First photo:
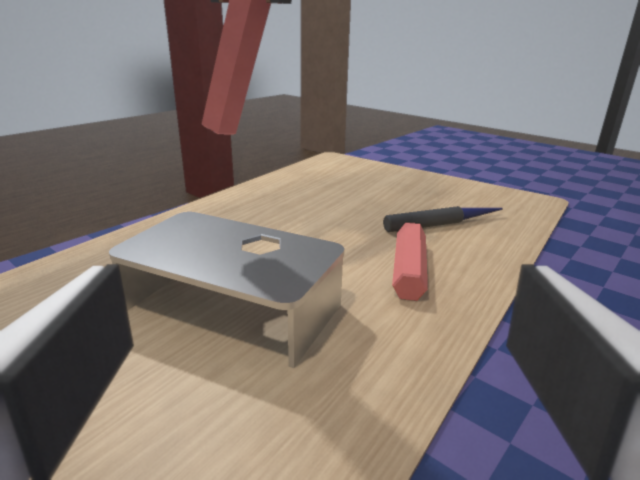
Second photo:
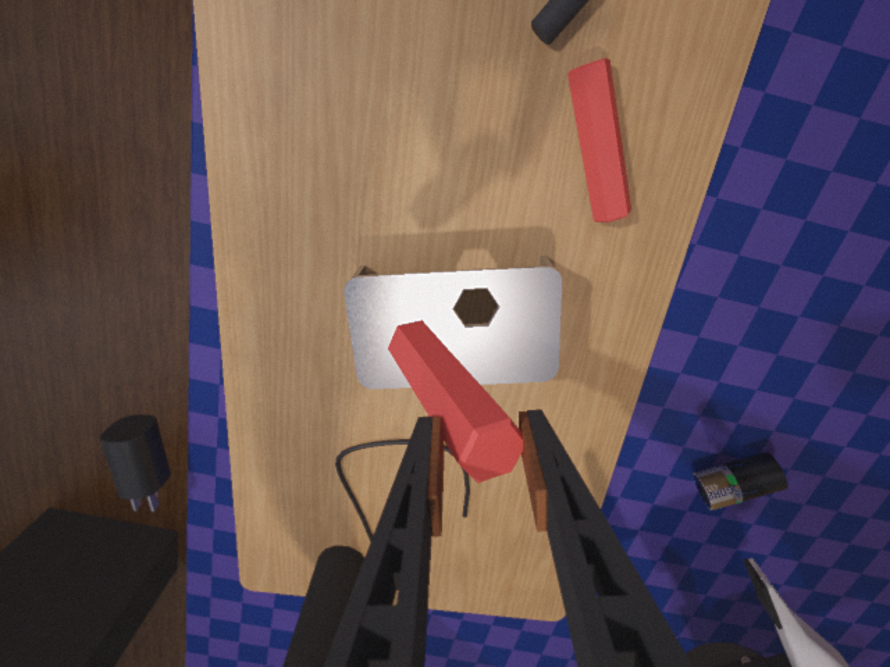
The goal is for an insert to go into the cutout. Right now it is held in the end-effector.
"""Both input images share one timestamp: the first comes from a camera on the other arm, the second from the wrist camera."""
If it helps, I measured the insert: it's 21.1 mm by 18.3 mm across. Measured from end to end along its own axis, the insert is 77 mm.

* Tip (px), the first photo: x=219, y=126
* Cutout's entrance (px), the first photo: x=260, y=243
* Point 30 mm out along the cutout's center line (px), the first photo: x=258, y=193
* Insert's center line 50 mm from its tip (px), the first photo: x=242, y=34
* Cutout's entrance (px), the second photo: x=476, y=308
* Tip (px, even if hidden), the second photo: x=411, y=341
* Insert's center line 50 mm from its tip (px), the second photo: x=457, y=402
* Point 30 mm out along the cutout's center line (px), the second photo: x=478, y=329
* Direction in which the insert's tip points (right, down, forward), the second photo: [-0.35, -0.37, 0.86]
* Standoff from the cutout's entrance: 61 mm
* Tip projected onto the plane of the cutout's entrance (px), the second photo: x=421, y=294
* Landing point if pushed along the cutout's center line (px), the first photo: x=227, y=228
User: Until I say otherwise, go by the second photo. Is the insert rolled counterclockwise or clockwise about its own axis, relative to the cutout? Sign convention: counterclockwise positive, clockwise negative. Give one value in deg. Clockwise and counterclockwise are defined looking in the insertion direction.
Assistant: 1
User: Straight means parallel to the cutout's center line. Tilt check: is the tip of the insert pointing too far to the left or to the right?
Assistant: left
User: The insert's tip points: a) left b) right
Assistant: a
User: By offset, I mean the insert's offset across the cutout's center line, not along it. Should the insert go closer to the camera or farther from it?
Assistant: Farther
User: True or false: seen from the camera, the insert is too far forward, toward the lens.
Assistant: True
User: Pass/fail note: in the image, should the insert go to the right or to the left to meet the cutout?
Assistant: To the right
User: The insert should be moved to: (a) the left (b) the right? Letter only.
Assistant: b
